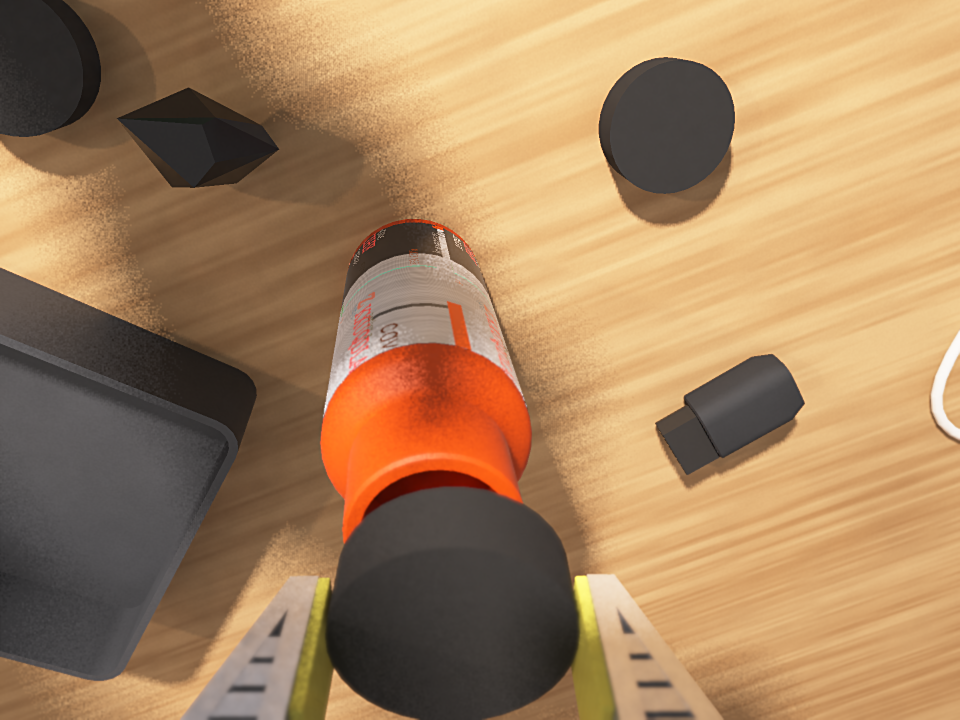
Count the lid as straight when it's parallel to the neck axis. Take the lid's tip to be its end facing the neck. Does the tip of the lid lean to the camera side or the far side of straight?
It leans to the camera side, by 2°.
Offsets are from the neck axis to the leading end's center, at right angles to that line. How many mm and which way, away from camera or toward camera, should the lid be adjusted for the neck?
1.7 mm toward the camera.
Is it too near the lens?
No
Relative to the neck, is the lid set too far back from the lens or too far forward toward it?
Too far back from the lens, 1.7 mm.
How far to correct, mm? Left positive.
2.1 mm
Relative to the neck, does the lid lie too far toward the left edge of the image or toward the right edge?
It lies too far toward the right edge.
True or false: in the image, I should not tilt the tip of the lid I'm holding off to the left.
False
